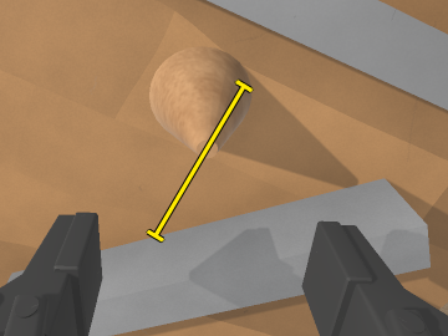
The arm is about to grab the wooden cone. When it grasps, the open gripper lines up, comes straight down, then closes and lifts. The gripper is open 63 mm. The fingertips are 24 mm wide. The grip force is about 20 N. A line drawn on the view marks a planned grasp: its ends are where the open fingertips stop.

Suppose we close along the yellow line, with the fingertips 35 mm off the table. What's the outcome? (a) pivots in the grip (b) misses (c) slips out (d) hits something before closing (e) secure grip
e
